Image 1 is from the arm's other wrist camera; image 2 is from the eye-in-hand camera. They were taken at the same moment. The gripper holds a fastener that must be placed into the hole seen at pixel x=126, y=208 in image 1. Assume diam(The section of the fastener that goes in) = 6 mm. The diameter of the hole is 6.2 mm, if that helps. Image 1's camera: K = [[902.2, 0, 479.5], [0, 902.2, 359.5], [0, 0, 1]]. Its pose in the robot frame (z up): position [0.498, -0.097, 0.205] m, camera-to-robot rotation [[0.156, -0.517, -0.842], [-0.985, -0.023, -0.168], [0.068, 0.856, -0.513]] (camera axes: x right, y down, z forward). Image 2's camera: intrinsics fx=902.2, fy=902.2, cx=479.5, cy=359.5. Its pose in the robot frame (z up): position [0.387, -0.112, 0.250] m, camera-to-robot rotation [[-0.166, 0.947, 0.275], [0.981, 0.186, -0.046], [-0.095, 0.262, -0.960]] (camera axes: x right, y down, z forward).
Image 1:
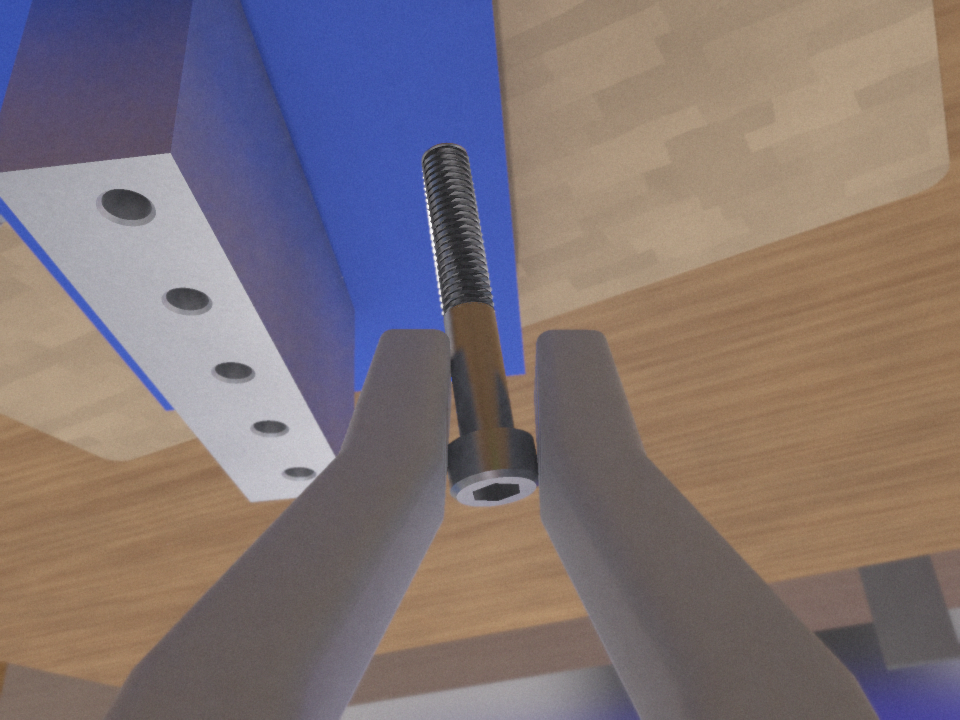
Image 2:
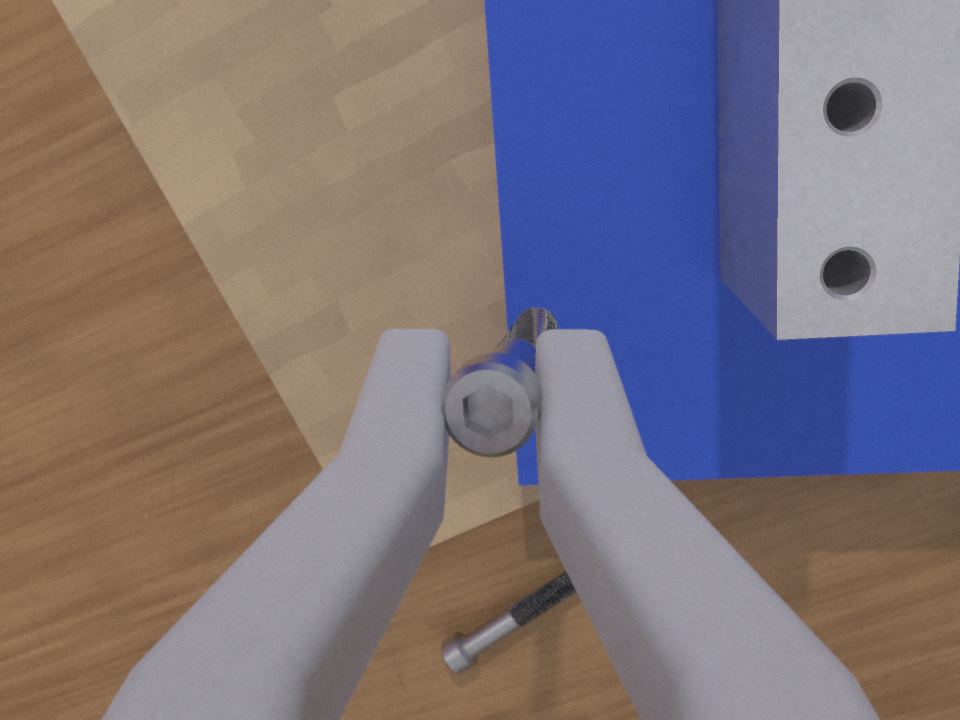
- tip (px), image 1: (444, 157)
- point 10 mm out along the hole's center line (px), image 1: (115, 269)
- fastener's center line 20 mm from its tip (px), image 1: (465, 293)
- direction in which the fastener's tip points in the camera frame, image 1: [-0.14, -0.87, 0.47]
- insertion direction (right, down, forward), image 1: [-0.07, -0.86, 0.51]
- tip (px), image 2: (536, 327)
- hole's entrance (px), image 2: (847, 273)
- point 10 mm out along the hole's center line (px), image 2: (871, 287)
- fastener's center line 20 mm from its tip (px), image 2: (519, 357)
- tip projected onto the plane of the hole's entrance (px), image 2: (537, 324)
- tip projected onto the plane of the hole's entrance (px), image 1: (443, 146)
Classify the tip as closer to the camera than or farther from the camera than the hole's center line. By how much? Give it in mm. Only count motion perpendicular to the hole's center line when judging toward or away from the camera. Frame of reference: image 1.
17.6 mm closer
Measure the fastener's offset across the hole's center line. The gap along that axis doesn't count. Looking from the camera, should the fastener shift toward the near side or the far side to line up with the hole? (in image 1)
Far side
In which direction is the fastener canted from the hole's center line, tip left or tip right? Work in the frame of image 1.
left
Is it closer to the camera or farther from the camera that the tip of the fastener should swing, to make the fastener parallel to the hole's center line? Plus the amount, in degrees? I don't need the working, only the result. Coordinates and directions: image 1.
1.6 degrees farther
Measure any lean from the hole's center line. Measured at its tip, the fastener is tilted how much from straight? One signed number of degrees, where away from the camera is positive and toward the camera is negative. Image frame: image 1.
-1.6°
